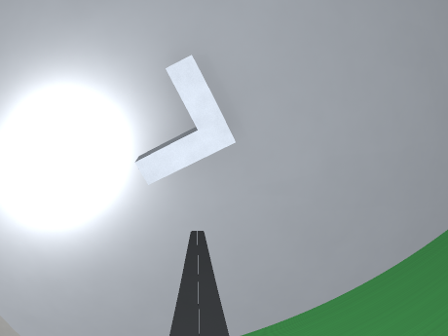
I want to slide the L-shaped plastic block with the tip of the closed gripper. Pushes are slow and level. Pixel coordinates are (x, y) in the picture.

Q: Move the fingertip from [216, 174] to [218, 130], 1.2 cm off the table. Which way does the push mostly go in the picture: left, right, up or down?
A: up

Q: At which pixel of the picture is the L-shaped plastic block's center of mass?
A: [188, 126]

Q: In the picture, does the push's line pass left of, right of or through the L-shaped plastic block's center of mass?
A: Right of it

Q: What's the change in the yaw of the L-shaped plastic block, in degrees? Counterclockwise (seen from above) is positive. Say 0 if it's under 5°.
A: 19
